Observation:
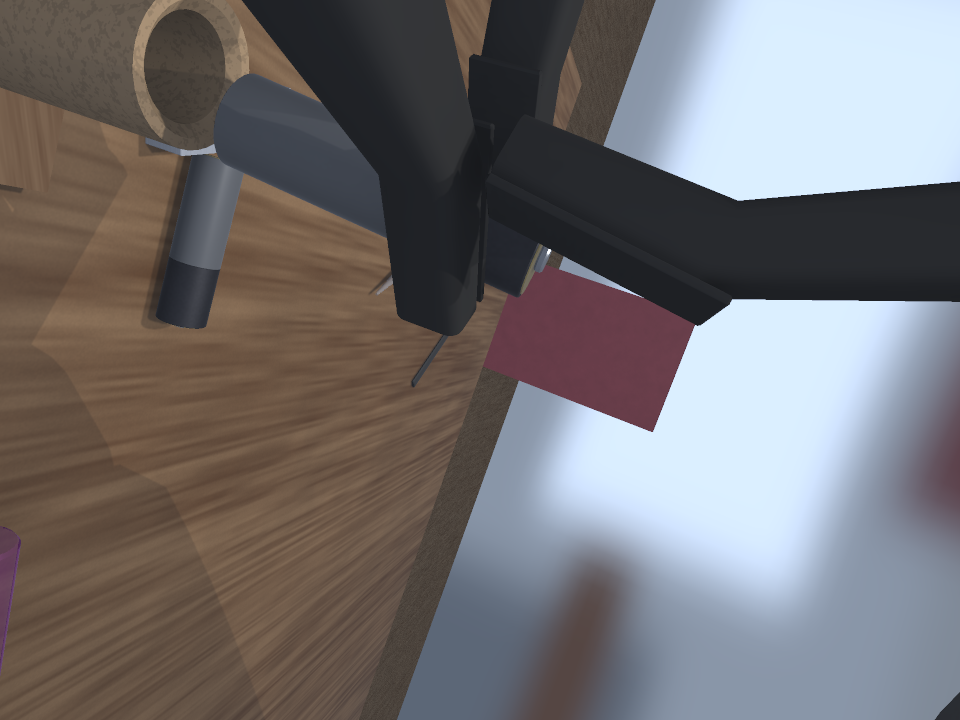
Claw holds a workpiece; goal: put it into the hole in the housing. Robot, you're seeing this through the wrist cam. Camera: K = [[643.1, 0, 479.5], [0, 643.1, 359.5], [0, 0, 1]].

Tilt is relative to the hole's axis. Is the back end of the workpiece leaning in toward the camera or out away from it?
away
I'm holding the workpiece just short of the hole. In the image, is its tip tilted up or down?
Up
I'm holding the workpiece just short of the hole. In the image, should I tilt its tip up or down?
Down
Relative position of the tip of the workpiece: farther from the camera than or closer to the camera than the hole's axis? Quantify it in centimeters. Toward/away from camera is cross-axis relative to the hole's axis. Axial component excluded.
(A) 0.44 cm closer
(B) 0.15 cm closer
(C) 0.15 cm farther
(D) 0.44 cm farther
D
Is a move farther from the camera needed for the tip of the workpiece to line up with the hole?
no
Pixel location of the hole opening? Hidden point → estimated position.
(196, 71)
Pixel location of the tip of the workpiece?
(241, 120)
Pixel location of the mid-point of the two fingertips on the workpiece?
(473, 260)
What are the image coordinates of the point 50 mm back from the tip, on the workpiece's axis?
(540, 254)
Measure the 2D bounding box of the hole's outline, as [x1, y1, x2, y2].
[154, 11, 234, 126]
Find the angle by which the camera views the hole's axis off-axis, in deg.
48°
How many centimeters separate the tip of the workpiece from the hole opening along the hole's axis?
0.56 cm
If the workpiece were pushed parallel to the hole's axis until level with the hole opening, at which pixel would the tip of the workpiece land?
(211, 110)
